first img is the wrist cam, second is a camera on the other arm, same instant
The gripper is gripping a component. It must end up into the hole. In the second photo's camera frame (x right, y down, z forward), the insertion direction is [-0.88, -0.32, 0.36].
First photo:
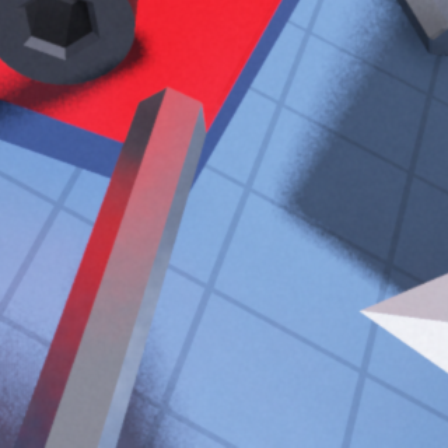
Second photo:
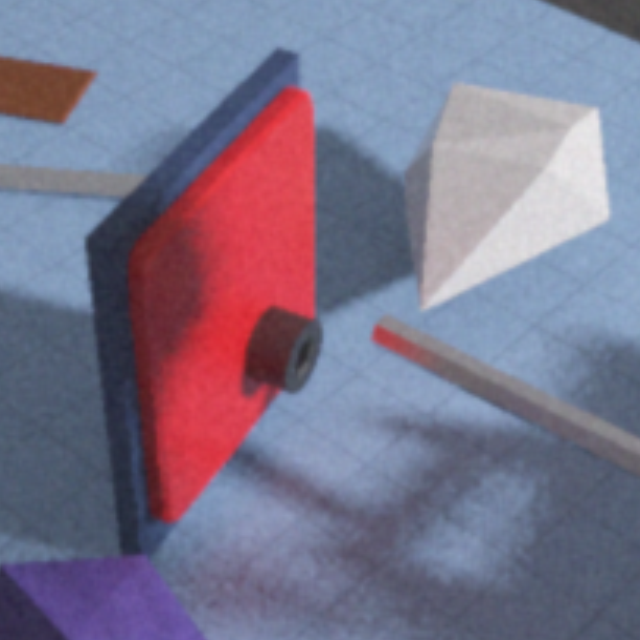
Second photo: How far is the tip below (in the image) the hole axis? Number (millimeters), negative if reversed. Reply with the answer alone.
-9.5
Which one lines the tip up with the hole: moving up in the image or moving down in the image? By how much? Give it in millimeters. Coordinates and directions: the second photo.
9.5 mm down
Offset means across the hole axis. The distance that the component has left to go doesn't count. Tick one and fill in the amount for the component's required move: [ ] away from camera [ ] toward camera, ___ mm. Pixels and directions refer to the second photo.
Toward camera, 6.6 mm
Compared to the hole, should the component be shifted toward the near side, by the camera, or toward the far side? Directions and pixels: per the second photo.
Toward the near side, 6.6 mm.
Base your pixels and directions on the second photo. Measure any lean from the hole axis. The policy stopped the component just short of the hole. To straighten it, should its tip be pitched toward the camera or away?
Its tip should be pitched toward the camera.
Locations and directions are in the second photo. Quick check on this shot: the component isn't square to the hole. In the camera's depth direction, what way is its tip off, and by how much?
Away from the camera, 6°
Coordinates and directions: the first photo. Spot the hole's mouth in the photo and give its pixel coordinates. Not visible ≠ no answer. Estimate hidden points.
[57, 24]
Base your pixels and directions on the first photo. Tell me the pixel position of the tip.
[173, 115]
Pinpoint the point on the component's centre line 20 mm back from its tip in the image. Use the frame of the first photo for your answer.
[124, 263]
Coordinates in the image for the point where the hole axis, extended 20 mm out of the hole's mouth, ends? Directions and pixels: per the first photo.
[32, 166]
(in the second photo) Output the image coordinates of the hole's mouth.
[304, 357]
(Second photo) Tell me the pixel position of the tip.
[379, 329]
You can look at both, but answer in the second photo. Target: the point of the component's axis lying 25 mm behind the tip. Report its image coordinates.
[492, 385]
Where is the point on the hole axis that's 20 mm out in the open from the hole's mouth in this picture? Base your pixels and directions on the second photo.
[402, 392]
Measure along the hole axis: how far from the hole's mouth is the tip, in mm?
9.7 mm
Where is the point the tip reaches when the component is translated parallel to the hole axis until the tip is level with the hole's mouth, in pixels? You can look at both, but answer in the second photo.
[333, 313]
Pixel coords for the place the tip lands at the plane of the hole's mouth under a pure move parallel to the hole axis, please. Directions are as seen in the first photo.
[177, 49]
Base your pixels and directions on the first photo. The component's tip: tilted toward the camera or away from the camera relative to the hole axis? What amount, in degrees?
3° away
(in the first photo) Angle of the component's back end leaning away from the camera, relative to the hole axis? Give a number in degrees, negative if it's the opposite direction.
-3
